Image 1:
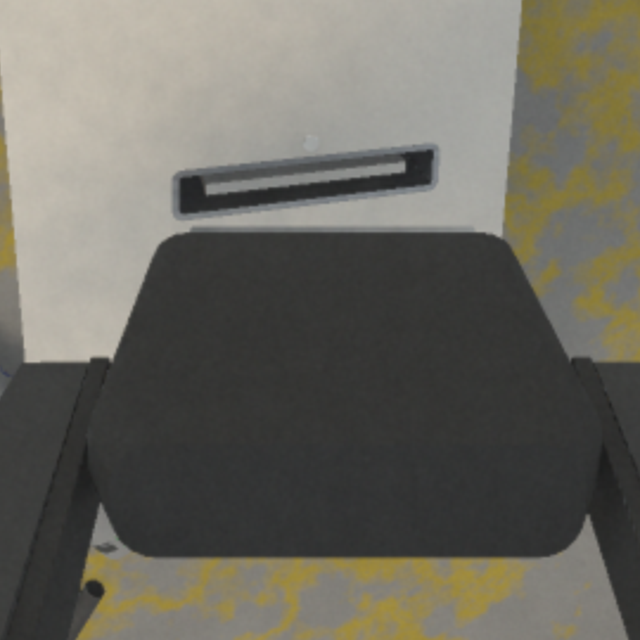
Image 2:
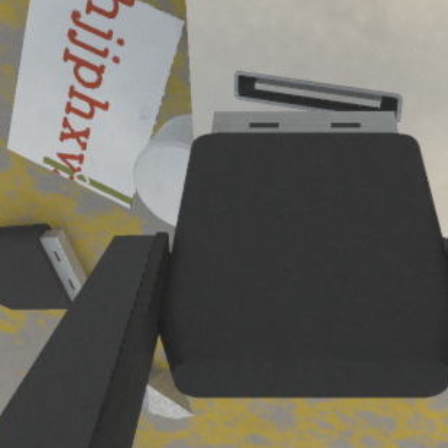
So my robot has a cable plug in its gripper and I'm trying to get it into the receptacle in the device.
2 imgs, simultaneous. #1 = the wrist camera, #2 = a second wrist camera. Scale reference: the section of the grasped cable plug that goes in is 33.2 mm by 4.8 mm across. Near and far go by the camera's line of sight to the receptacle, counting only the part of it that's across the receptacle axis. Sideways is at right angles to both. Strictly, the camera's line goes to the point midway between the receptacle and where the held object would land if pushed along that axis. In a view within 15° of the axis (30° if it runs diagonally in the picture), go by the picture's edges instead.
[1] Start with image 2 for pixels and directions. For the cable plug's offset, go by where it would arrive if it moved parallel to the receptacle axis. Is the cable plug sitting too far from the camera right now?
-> No
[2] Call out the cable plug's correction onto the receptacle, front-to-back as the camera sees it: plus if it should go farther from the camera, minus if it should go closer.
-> +2.1 mm
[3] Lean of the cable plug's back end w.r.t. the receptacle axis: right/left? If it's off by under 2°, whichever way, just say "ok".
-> Right
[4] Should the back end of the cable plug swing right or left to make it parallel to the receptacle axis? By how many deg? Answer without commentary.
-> 17° left
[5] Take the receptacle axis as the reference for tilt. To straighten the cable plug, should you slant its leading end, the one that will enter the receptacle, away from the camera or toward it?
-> away
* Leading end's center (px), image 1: (332, 245)
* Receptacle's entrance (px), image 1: (310, 181)
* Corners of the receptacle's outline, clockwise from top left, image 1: (178, 177), (433, 149), (431, 184), (179, 214)
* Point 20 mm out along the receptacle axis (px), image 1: (357, 266)
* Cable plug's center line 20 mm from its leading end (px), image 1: (337, 326)
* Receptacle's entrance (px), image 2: (315, 96)
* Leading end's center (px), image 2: (304, 119)
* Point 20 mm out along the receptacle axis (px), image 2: (290, 152)
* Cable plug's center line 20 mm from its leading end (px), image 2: (306, 206)
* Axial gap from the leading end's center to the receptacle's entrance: 0.0121 m
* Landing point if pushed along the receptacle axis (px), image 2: (318, 88)
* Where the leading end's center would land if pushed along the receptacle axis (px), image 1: (305, 195)
